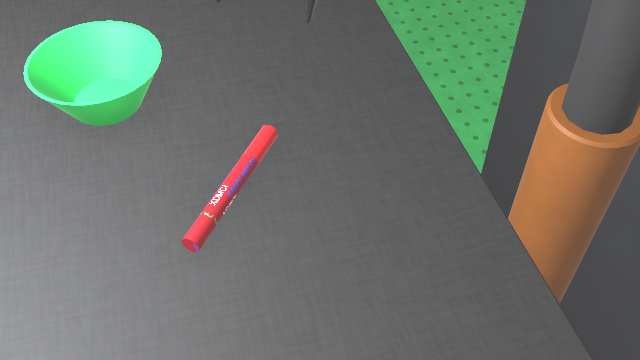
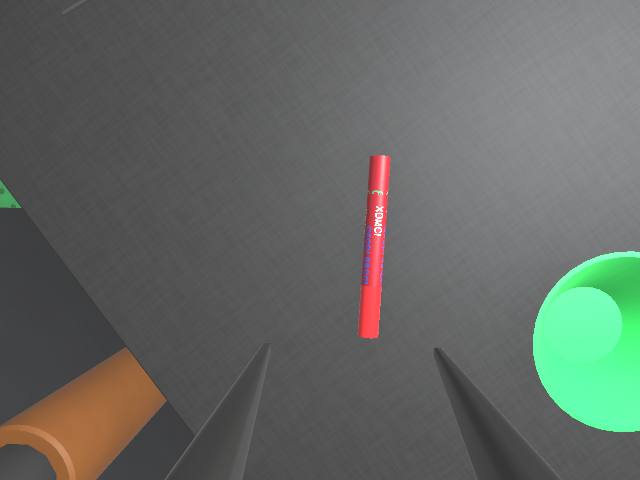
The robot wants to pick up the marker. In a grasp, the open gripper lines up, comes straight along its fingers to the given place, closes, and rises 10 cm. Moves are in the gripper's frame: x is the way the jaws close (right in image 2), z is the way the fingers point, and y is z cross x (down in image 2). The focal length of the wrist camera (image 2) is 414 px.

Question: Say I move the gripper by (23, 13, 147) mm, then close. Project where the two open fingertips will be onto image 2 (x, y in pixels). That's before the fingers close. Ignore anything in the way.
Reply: (328, 255) and (417, 257)

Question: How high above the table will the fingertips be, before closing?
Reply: 22 mm

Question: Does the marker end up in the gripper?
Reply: No.

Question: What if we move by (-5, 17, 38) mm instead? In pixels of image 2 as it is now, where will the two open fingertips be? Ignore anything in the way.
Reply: (271, 335) and (402, 339)

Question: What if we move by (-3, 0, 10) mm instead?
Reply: (266, 333) and (421, 338)

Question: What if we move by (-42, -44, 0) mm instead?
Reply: (156, 242) and (331, 246)

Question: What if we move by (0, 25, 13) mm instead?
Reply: (275, 379) and (421, 384)
